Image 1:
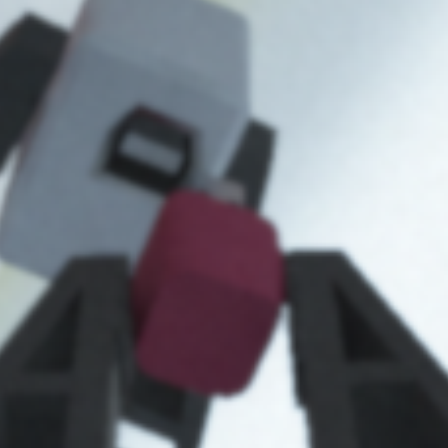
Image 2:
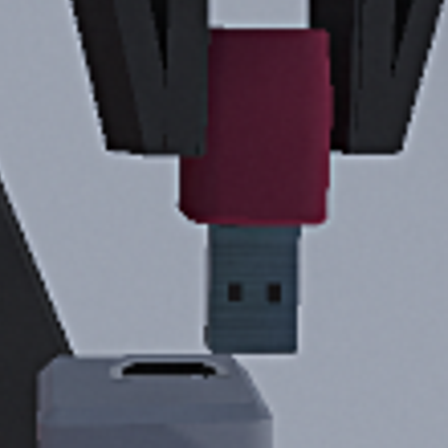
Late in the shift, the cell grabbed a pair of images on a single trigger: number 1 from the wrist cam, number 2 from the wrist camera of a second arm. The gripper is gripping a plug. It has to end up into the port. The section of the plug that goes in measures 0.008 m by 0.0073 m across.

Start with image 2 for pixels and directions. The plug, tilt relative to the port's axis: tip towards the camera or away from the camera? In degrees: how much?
0 deg
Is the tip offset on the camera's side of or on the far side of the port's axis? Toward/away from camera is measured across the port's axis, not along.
Camera's side
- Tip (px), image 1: (205, 205)
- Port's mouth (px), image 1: (151, 156)
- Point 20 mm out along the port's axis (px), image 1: (141, 234)
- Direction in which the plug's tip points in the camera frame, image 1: [-0.03, -0.37, 0.93]
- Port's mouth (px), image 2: (168, 369)
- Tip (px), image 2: (248, 348)
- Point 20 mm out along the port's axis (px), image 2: (165, 155)
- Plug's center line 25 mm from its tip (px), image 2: (255, 76)
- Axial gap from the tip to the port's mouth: 0.002 m
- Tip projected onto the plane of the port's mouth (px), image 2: (248, 371)
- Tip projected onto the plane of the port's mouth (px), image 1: (206, 197)
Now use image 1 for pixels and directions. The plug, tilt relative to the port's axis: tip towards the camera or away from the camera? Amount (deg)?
Towards, 1 deg
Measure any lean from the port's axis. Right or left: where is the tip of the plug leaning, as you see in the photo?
left
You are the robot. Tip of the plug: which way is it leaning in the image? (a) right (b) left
b
